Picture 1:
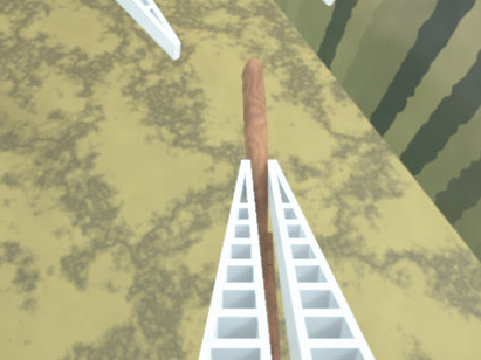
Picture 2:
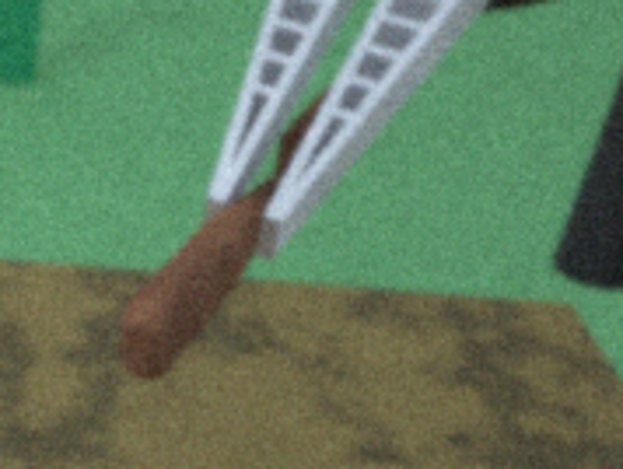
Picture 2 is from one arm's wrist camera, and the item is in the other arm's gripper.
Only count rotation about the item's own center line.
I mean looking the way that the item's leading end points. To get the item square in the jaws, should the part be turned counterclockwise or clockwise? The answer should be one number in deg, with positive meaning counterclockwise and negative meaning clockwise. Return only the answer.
9.9
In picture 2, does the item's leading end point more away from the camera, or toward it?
toward
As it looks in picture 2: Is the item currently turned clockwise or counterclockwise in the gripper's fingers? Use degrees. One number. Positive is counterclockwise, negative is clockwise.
9.9
